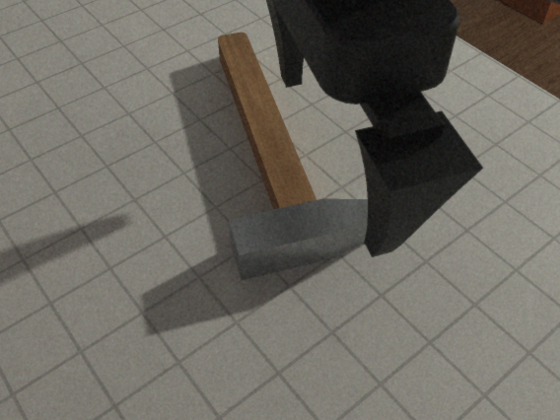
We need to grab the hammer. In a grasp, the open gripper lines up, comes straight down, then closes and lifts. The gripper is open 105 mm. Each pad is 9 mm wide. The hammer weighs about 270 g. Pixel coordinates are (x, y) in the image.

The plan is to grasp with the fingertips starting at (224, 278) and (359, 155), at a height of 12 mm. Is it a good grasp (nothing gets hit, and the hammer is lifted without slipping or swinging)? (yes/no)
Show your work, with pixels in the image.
Way in: clear.
The fingers overlap it by 10 mm from their tips.
Width at the pads: 58 mm
Once gripped, the pads press on it about 15° from head-on.
Weight: about 270 g
Center of mass: (296, 220), 11 mm horizontally from the middle of where it's gripped
The pads can hold that.
Answer: yes
